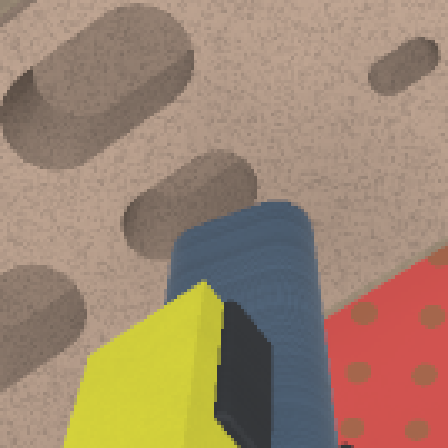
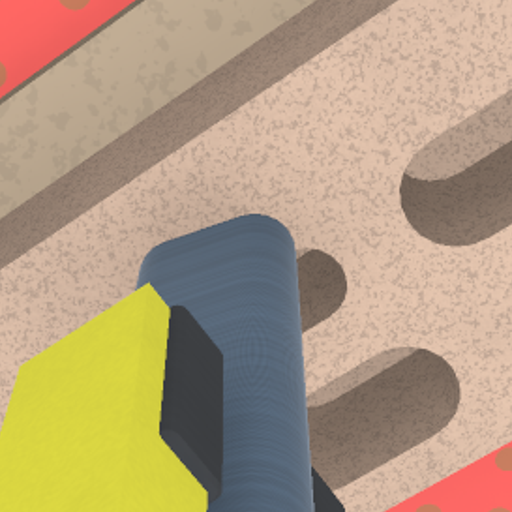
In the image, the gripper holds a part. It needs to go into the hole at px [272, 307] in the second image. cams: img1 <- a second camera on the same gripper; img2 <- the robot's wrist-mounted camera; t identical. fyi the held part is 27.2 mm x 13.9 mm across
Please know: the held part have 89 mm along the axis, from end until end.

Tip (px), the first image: (242, 246)
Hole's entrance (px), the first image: (189, 206)
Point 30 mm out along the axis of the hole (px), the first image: (178, 277)
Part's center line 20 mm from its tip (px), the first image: (241, 296)
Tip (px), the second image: (217, 265)
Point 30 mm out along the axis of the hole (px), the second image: (276, 391)
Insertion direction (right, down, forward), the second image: [0.01, -0.46, 0.89]
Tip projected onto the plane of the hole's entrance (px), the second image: (217, 264)
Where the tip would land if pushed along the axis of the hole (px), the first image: (242, 245)

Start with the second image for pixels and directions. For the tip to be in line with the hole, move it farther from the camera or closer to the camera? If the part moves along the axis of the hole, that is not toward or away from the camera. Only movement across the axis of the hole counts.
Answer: Farther

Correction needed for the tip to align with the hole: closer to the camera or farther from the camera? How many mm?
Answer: Farther, 8.0 mm

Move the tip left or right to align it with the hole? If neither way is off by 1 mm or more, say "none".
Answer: Right

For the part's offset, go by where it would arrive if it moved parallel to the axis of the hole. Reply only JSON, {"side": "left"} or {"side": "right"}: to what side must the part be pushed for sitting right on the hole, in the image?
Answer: {"side": "right"}

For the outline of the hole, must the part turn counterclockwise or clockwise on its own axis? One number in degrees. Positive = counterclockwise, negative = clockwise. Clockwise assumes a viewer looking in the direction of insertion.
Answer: 15

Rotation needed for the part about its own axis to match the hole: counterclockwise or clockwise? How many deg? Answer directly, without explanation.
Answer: Counterclockwise, 15°

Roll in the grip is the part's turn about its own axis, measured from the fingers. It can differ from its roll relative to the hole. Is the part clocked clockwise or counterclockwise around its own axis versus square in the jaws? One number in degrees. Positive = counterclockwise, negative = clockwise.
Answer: -15

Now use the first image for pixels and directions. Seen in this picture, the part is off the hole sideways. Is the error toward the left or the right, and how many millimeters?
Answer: Toward the right, 10.3 mm

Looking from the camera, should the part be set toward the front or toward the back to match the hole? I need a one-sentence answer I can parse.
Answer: It should be set toward the front.

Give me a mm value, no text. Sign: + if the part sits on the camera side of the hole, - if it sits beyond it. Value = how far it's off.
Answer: -6.8
